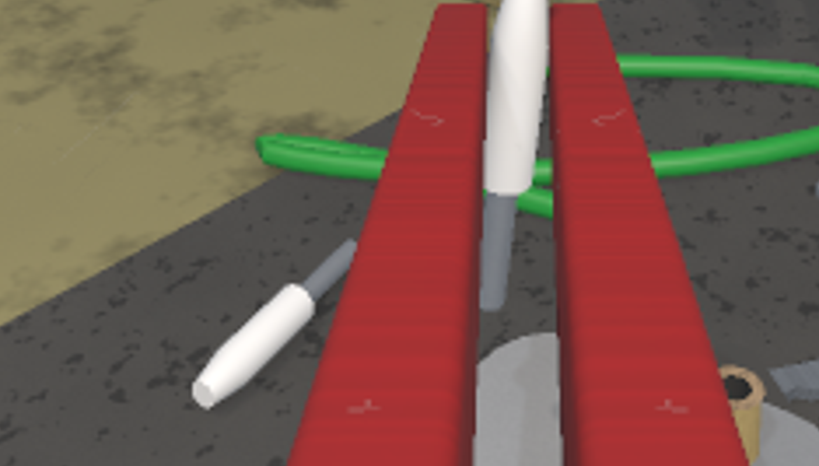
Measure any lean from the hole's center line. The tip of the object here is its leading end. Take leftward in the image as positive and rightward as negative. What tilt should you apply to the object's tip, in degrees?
-6.3°
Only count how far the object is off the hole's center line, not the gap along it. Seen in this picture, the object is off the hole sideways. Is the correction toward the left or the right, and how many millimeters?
Toward the right, 31.3 mm
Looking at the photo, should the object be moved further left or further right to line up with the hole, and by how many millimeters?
Further right, 31.3 mm
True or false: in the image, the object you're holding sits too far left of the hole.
True
